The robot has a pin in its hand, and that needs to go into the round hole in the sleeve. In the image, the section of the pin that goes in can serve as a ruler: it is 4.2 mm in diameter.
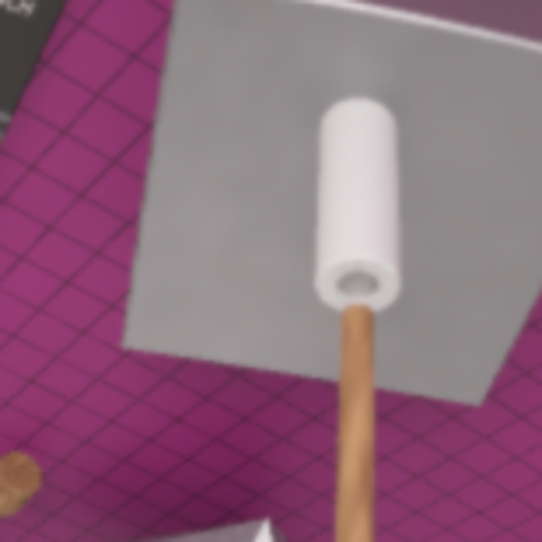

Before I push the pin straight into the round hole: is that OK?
Yes. It's lined up and straight, so slide it straight in.
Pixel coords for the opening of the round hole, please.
x=358, y=287
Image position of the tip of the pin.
x=358, y=306
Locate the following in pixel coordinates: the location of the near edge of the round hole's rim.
x=358, y=273
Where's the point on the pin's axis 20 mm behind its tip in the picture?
x=356, y=432
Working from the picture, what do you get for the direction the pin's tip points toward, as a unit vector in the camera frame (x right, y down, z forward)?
[0.07, -0.87, 0.49]
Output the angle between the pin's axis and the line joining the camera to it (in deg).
47 degrees
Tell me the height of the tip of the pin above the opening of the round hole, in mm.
3.2 mm
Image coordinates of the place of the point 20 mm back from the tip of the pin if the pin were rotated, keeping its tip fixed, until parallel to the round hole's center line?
x=356, y=432
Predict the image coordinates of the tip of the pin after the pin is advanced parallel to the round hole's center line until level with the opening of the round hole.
x=358, y=288
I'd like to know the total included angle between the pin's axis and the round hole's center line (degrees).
0 degrees
